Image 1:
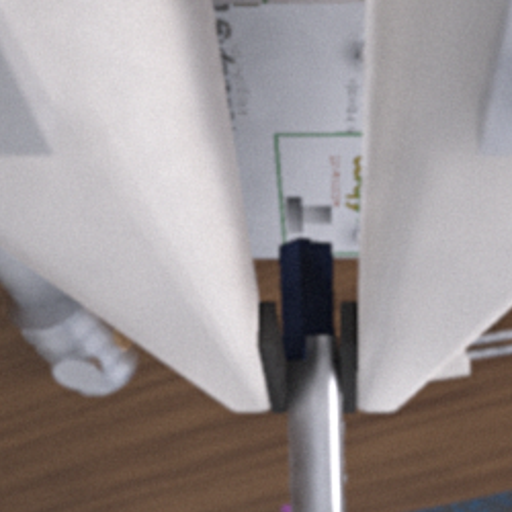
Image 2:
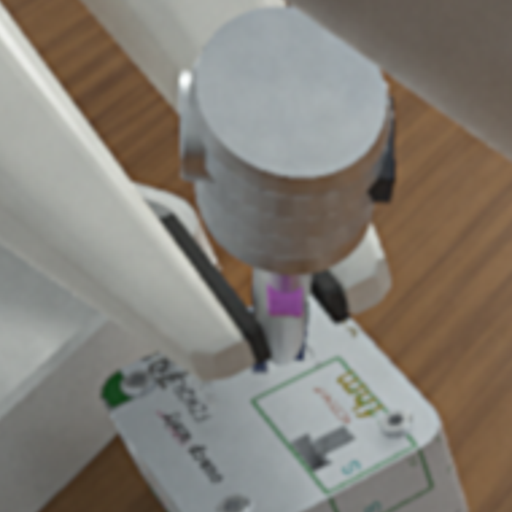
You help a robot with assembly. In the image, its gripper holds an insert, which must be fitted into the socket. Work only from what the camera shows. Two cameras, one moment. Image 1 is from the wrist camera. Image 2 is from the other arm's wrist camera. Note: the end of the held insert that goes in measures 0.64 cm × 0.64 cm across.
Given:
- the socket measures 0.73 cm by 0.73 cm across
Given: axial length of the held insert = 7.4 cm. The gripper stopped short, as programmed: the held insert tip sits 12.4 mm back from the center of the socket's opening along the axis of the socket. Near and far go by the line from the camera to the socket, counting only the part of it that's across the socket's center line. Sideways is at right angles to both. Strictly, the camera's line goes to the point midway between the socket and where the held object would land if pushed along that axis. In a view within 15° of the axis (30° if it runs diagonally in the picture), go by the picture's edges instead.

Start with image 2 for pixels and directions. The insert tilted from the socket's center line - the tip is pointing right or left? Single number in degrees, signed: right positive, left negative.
-8
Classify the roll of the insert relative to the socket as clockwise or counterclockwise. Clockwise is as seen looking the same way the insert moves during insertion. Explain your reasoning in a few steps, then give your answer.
Across its tip, its midline runs from (251, 350) to (303, 351)
Matched to the socket, that would run from (255, 361) to (300, 340)
So it's rolled about 29° clockwise
Answer: clockwise
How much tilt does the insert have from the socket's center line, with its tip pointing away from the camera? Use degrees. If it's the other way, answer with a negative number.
34
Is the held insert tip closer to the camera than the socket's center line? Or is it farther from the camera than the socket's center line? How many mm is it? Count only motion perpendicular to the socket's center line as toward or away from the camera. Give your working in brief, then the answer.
Image 2: tip at (277, 350), socket at (325, 444)
Image 1: tip at (308, 242), socket at (308, 215)
Let g be the gap along the axis, d the offset away from image 2's camera, and s the offset to the right in image 2
s ≈ -1.1 mm
In image 2 it looks 13.7 mm out along the axis: 0.72 g + 0.69 d = 13.7
In image 1 it looks 3.6 mm out along the axis: 0.69 g - 0.71 d + 0.12 s = 3.6
Solving: g = 12.5 mm, d = 6.9 mm
Answer: 6.9 mm farther
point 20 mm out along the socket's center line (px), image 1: (307, 317)
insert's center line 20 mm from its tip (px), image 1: (313, 385)
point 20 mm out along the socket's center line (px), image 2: (281, 337)
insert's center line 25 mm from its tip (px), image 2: (281, 285)
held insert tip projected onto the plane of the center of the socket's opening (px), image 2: (305, 415)
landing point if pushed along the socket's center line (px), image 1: (308, 178)
